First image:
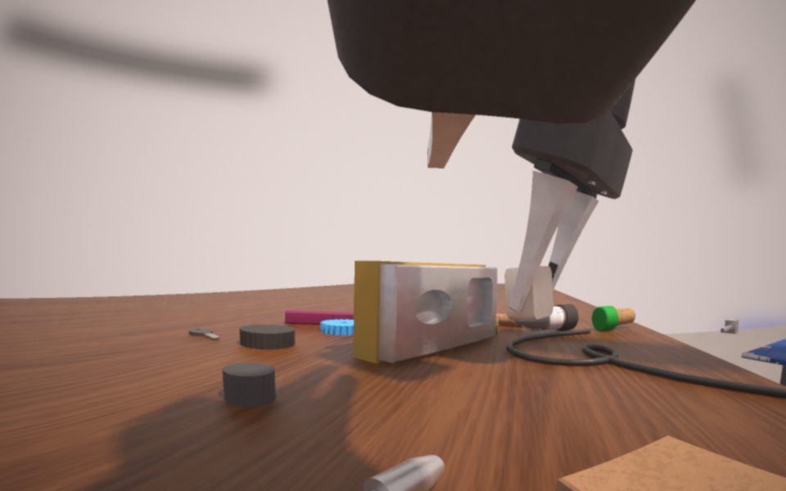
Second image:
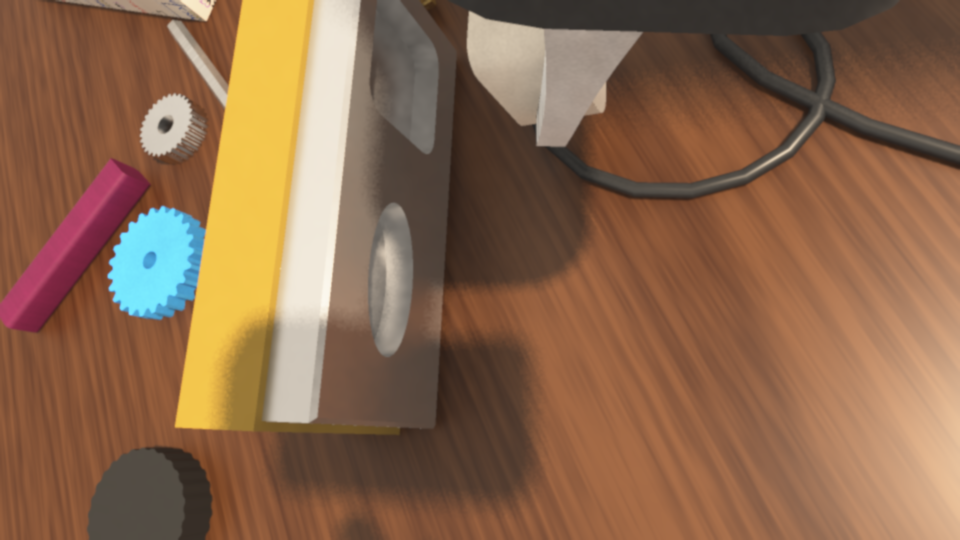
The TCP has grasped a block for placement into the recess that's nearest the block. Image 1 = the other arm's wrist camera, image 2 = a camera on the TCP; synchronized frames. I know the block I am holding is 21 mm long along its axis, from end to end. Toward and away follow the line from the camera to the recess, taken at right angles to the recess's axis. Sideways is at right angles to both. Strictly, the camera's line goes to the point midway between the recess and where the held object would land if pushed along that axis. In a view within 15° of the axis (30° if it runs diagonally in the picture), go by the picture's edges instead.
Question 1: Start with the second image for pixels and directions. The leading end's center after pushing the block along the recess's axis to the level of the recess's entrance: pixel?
x=394, y=59
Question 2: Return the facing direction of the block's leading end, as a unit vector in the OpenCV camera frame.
[-0.89, 0.06, 0.45]
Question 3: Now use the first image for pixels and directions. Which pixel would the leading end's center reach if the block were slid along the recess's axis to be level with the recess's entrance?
x=480, y=291
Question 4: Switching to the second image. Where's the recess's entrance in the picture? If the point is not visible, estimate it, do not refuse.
x=408, y=74
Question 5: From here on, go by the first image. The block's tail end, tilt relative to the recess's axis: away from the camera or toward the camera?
Toward
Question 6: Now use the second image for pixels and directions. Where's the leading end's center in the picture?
x=503, y=37
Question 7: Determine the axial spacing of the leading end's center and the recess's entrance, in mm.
30.4 mm
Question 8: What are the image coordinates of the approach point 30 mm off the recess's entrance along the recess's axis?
x=512, y=54
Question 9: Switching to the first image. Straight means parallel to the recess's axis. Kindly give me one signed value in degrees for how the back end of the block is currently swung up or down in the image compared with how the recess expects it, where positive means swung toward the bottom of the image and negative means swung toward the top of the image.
-4.5°
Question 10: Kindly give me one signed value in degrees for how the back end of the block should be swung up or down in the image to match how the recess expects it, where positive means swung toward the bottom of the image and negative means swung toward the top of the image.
+4.5°
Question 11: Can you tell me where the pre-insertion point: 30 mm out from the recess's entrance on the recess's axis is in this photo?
x=516, y=303
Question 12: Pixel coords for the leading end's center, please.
x=517, y=292
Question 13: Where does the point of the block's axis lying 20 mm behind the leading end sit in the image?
x=542, y=291
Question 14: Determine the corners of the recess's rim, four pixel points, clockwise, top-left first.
x=468, y=277, x=492, y=277, x=491, y=322, x=467, y=327
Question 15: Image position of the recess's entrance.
x=480, y=301
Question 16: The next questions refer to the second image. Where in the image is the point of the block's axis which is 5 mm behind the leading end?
x=522, y=33
